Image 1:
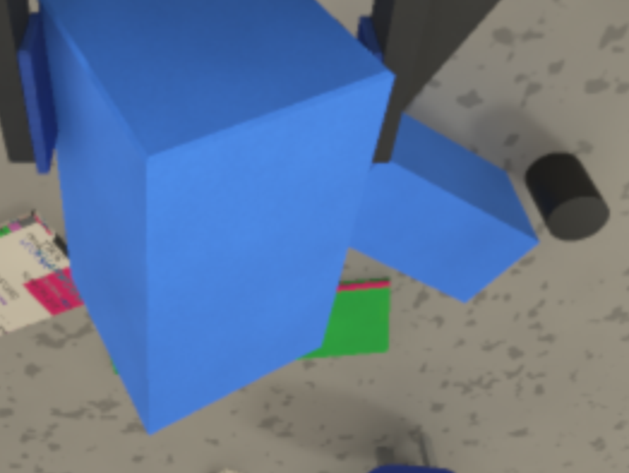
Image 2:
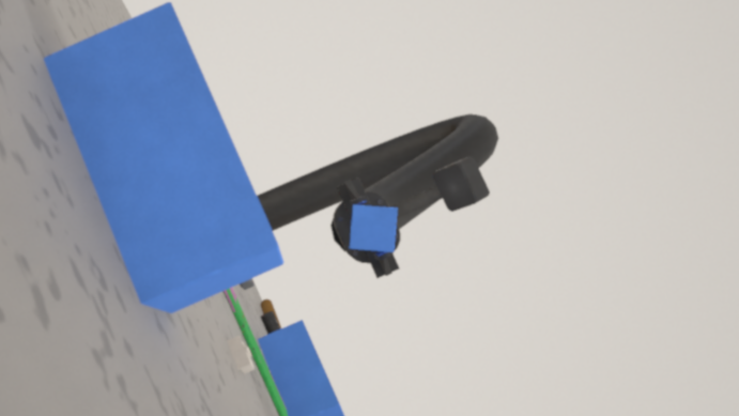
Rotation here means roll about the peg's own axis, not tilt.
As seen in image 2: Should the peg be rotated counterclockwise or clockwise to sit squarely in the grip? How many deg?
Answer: 28° counterclockwise
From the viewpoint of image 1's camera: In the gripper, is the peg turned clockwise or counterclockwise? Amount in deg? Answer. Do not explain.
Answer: 28° counterclockwise
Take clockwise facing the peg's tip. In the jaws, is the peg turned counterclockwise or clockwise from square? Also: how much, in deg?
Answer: 28° clockwise
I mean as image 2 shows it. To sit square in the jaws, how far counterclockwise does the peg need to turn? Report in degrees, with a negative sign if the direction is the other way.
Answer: 28
